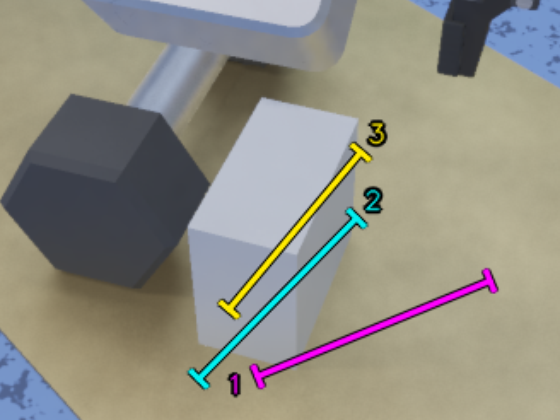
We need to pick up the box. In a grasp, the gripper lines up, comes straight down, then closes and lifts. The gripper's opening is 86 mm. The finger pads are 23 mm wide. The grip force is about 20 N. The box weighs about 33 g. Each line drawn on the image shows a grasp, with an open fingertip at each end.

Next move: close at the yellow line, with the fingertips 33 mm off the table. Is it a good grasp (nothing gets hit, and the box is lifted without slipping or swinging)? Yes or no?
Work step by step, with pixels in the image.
Open fingertips: [229, 309] and [360, 152]
Way in: clear.
The fingers overlap it by 24 mm from their tips.
Width at the pads: 70 mm
Once gripped, the pads press on it about 5° from head-on.
Weight: about 33 g
Center of mass: [278, 231], 8 mm horizontally from the middle of where it's gripped
The pads can hold that.
Answer: Yes
